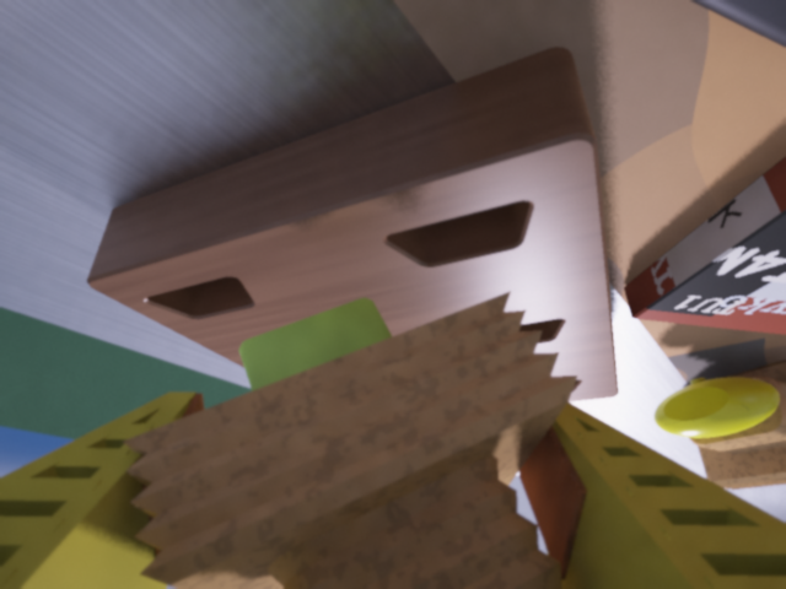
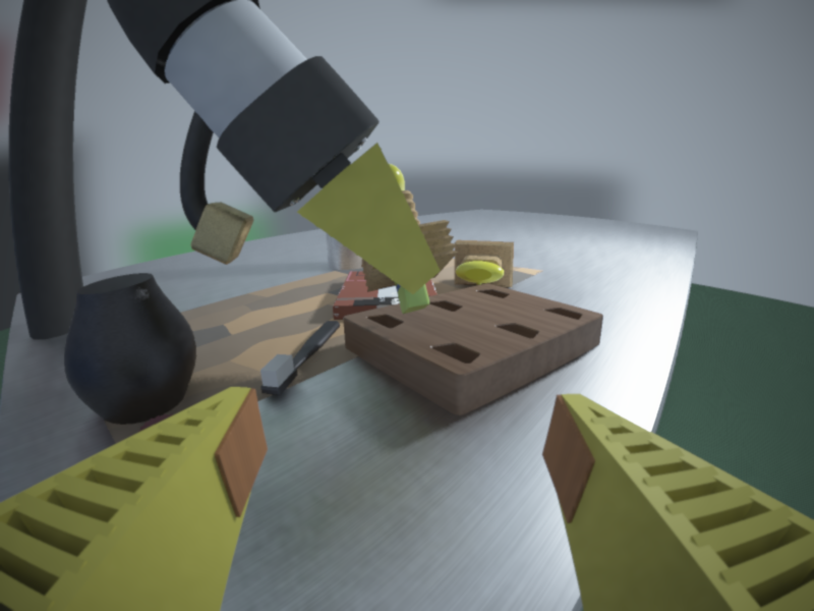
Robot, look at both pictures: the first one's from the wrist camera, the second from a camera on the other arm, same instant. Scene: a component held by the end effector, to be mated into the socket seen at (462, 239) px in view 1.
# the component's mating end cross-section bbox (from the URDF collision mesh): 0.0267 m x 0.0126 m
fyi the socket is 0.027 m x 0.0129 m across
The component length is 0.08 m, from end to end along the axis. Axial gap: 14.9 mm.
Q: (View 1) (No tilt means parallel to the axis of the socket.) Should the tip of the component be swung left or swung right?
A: It should be swung right.

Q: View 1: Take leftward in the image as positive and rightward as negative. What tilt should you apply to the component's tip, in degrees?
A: -25°

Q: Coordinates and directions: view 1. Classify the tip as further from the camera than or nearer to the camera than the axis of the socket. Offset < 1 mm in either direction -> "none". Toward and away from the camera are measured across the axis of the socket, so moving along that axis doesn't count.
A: Further

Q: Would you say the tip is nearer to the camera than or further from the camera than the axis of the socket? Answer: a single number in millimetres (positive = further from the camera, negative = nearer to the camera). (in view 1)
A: 12

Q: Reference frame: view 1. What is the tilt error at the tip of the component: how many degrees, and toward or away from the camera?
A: 8° away from the camera

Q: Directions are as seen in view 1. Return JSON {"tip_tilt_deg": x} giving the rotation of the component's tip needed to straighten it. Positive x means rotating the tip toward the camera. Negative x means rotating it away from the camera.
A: {"tip_tilt_deg": 8}

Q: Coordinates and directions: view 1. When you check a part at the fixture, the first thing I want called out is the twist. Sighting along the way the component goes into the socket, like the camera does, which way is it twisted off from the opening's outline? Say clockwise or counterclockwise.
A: clockwise
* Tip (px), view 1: (309,335)
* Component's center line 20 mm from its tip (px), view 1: (347,423)
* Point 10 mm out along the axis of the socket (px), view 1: (465,285)
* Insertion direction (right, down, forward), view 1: [0.02, -0.88, 0.48]
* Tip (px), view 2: (416,308)
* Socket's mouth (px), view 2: (386,320)
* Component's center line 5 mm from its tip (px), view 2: (413,299)
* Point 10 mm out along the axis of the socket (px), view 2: (385,304)
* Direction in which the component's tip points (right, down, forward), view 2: [0.24, 0.97, -0.10]
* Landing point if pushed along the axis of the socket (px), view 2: (416,334)
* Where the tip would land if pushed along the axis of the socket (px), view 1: (315,271)

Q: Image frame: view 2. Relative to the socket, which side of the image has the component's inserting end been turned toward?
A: Right

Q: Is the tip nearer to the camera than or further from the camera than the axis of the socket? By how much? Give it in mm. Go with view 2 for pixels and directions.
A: 27 mm nearer

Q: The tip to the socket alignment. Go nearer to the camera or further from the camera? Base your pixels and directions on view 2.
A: Further
